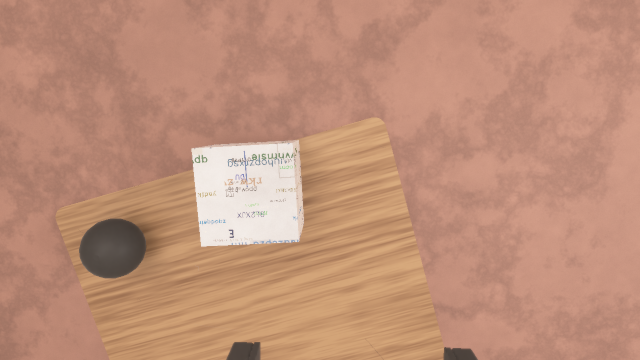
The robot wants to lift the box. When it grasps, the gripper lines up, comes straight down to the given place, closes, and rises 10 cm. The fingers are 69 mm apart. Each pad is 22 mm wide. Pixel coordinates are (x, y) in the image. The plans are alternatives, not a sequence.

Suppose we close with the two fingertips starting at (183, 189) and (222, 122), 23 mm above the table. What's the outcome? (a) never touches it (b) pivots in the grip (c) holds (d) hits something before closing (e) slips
e

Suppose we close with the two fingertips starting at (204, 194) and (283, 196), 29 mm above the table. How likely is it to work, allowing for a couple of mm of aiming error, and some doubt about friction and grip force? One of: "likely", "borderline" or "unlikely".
unlikely
